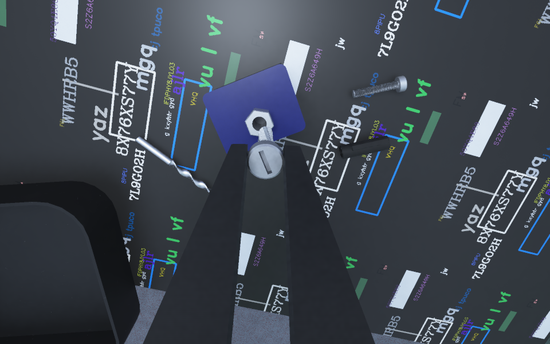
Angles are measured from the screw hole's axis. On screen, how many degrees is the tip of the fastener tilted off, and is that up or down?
2°, up

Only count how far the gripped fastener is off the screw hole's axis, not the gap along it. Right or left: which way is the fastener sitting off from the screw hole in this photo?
right

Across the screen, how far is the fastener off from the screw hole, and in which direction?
3.4 mm to the right
